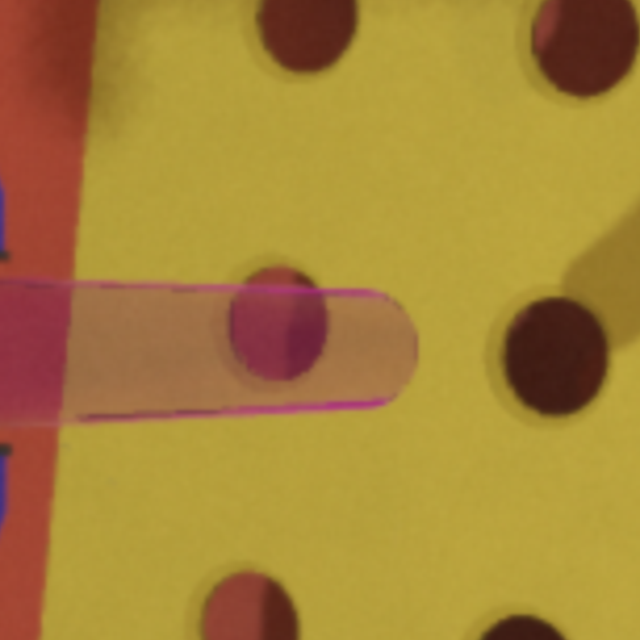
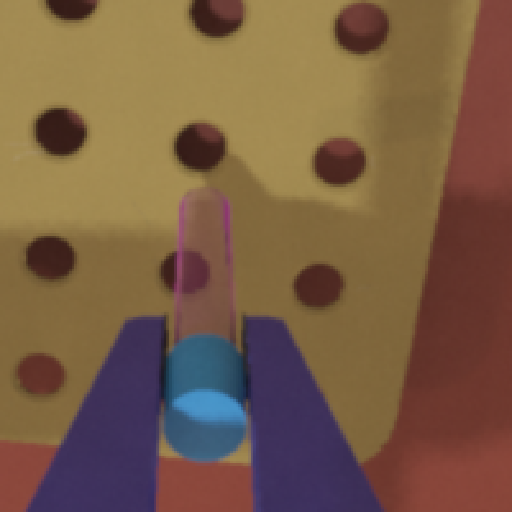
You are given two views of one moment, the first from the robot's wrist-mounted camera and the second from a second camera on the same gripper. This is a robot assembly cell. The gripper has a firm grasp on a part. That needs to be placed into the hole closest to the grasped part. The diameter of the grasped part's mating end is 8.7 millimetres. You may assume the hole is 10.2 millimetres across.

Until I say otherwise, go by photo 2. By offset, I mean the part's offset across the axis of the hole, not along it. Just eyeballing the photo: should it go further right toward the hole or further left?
It should go further left.
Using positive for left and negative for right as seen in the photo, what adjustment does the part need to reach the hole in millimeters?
+0.8 mm
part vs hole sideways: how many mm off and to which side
0.8 mm, right
